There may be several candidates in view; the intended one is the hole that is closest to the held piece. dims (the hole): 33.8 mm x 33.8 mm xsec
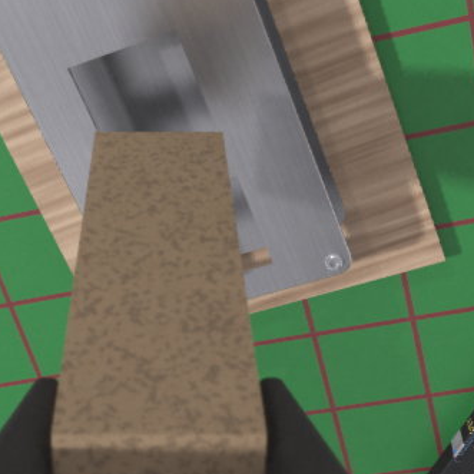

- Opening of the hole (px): [143, 100]
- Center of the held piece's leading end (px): [158, 188]
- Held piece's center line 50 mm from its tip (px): [158, 302]
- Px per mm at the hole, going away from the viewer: 3.1
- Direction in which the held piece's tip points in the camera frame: [0.00, -0.43, 0.90]
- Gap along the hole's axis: 44.1 mm
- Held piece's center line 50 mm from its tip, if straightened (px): [133, 305]
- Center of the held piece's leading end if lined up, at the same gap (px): [122, 170]
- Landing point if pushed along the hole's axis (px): [174, 116]

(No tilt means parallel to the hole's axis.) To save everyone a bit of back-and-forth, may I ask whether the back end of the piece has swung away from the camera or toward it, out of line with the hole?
Toward

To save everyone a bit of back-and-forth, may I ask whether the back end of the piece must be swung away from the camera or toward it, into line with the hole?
Away

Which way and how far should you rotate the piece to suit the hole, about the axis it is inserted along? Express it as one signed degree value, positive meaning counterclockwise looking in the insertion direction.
+22°

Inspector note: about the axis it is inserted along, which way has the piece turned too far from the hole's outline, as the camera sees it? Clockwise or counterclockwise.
clockwise

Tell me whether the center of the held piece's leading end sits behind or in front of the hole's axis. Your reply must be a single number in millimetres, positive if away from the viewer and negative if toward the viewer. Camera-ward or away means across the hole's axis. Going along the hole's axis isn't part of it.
2.3

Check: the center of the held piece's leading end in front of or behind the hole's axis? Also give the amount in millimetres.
Behind, 2.3 mm

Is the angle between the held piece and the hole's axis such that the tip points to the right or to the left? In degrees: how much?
Left, 6°

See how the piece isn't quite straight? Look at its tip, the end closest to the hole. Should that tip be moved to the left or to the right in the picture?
Right
